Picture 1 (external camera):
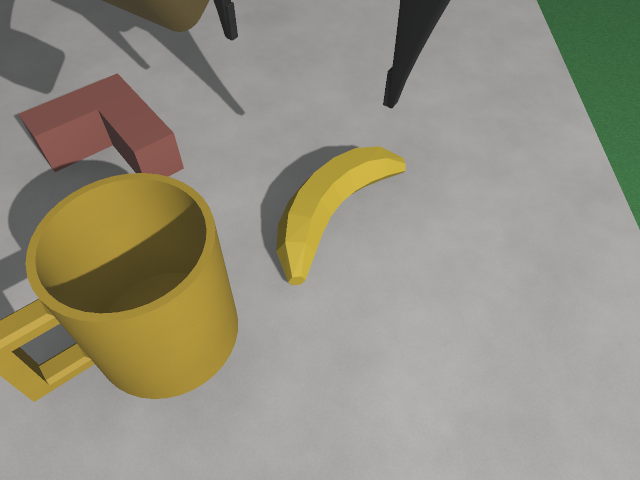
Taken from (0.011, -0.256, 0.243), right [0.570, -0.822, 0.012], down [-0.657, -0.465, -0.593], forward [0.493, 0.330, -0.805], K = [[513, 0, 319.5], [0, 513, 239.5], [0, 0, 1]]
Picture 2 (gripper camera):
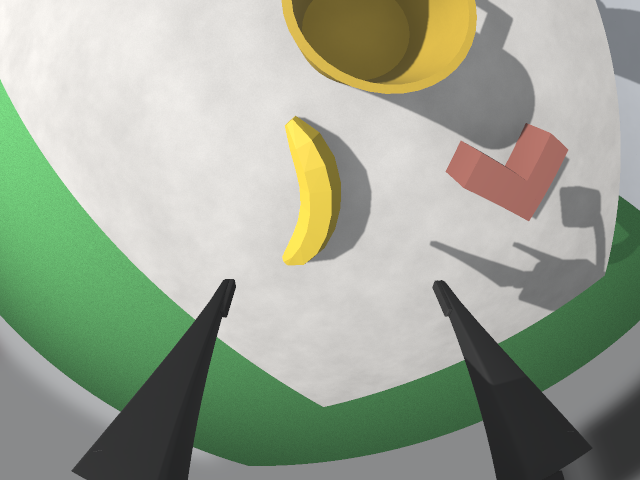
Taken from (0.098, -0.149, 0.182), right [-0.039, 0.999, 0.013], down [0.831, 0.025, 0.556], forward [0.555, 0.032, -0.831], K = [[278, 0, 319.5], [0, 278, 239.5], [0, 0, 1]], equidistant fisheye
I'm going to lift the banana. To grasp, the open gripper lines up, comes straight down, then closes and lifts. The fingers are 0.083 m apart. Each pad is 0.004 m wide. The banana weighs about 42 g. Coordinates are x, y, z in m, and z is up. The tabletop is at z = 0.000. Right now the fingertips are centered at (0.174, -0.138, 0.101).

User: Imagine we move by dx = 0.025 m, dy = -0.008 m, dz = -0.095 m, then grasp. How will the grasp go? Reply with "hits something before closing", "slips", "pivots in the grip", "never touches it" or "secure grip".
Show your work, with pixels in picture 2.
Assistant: Open fingertips: (260, 219) and (372, 221)
Their height above the table: 0.006 m
Way in: clear.
The fingers overlap it by 0.018 m from their tips.
Width at the pads: 0.028 m
Once gripped, the pads press on it about 15° from head-on.
Weight: about 42 g
Center of mass: (312, 204), 0.016 m horizontally from the middle of where it's gripped
The pads can hold that.
Answer: secure grip

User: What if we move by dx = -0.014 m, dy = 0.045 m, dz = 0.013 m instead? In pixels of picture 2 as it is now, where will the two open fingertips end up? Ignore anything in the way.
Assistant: (351, 281) and (535, 275)

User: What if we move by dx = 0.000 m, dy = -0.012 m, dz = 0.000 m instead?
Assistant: (208, 280) and (407, 283)

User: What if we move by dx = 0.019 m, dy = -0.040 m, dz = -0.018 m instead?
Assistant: (178, 282) and (336, 288)

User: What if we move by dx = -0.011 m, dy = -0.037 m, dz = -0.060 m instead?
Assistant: (198, 196) and (338, 196)

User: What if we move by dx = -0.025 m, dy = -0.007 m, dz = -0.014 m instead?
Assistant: (218, 212) and (421, 216)

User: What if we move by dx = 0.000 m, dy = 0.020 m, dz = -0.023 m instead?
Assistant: (288, 250) and (453, 252)

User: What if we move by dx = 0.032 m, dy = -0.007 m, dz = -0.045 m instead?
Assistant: (249, 271) and (385, 272)

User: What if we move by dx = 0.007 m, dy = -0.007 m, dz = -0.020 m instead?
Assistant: (233, 265) and (403, 267)
